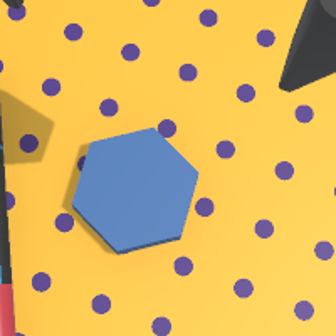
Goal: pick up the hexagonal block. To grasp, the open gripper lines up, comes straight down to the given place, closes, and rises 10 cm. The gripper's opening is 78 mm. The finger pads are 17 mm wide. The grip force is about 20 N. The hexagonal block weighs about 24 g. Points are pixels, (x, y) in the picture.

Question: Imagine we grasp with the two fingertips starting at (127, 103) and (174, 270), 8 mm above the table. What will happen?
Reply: It's held firmly, and lifts cleanly.
